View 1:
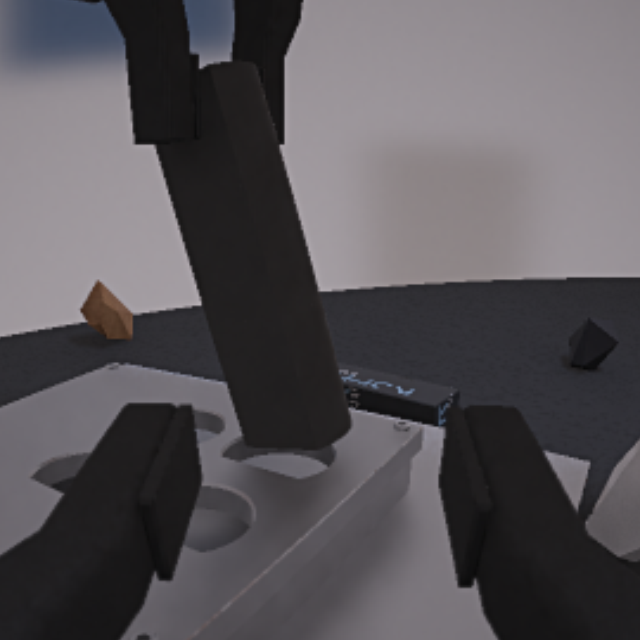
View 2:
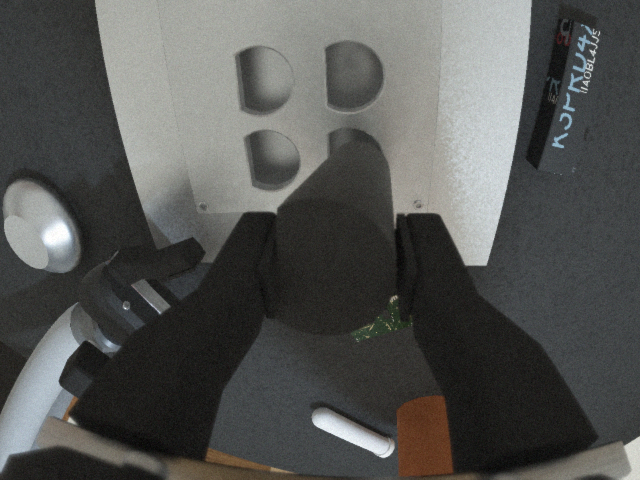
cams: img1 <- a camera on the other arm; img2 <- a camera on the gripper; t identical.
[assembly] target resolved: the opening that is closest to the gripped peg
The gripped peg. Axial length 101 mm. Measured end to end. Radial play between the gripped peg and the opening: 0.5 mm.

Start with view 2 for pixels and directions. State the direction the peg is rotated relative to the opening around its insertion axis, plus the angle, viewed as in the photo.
clockwise, 4.4°

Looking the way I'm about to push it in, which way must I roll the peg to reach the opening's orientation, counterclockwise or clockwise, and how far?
Counterclockwise, 4.4°.

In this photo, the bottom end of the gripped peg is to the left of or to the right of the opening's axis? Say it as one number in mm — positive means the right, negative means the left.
+3.7

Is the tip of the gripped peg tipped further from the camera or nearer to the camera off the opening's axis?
further

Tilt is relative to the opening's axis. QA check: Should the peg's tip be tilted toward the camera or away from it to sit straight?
The tip should be tilted 13.6° toward the camera.

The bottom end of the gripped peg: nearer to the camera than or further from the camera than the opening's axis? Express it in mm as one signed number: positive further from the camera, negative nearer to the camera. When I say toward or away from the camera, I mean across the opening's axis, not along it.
+4.8

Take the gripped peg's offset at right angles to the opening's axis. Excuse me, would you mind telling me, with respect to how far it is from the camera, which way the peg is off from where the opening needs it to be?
Too far from the camera
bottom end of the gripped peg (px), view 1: [298, 434]
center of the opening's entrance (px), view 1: [277, 453]
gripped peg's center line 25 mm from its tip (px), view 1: [275, 351]
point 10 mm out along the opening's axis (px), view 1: [276, 421]
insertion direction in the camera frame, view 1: [0.02, 0.90, 0.43]
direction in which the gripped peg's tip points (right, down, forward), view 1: [0.26, 0.90, 0.36]
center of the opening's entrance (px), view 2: [348, 160]
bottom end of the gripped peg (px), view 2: [356, 174]
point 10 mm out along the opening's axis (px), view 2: [348, 169]
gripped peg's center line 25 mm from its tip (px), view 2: [352, 186]
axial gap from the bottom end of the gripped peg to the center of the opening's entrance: 5.5 mm
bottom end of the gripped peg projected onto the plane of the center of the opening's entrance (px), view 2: [356, 169]
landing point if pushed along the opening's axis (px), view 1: [298, 452]
